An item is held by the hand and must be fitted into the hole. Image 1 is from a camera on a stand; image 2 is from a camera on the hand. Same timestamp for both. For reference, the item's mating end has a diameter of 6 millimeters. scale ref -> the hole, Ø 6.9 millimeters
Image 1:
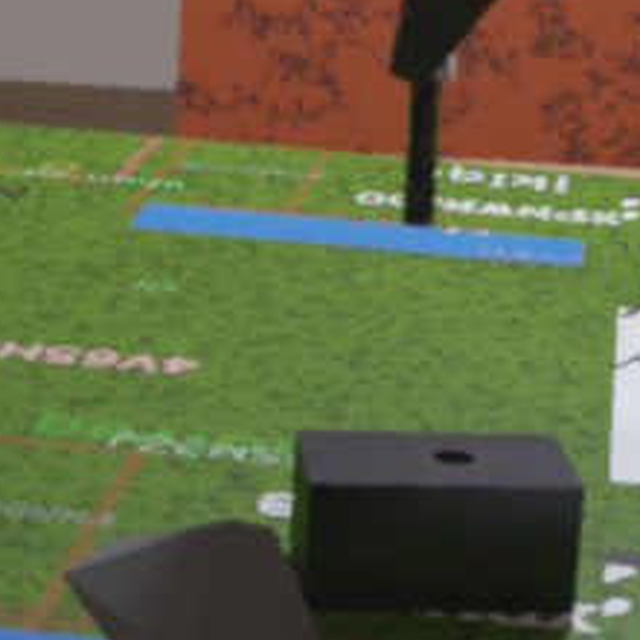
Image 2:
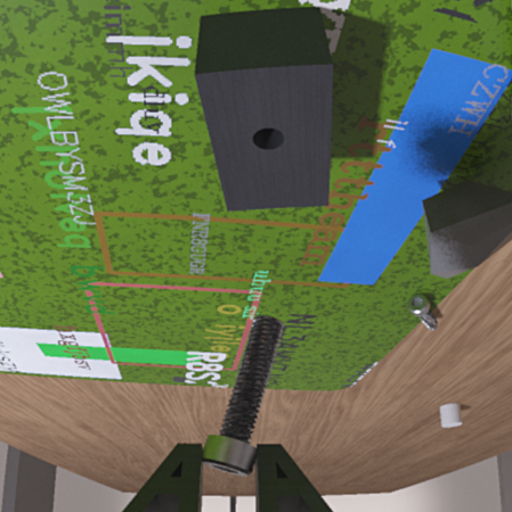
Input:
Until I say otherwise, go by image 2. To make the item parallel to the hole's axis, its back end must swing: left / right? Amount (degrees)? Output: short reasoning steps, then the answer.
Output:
Tip at [269, 321]
20 mm back along its center line: [239, 421]
If it were straight, that would be at [270, 425]
The difference has a component of 30.8 px left
At about 5.7 px/mm, that's 30.8 / 5.7 = 5.4 mm
Its back end leans asin(5.4 / 20) = 16° that way, so its tip points right
Answer: 16° right
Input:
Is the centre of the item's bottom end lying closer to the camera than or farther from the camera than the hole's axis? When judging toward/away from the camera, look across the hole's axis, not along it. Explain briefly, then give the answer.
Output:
Image 2: tip at [269, 321], hole at [268, 139]
Image 1: tip at [417, 227], hole at [453, 457]
Let g be the gap along the axis, d the offset away from image 2's camera, and s the offset to the right in image 2
s ≈ -1.0 mm
In image 2 it looks 33.7 mm out along the axis: 0.71 g + 0.7 d = 33.7
In image 1 it looks -8.7 mm across the axis (right is positive): -0.99 d + 0.13 s = -8.7
Solving: g = 38.9 mm, d = 8.7 mm
Answer: farther
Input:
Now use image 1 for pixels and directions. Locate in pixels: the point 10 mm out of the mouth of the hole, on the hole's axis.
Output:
[458, 400]
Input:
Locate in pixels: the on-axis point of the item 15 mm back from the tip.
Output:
[422, 135]
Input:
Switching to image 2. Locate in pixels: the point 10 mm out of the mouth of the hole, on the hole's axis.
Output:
[270, 173]
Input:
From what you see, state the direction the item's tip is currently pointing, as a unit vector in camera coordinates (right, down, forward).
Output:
[0.29, -0.88, 0.38]
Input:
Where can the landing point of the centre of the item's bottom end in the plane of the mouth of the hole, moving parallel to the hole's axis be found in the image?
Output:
[265, 165]
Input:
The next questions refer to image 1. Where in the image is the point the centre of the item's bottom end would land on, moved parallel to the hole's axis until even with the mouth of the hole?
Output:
[401, 453]
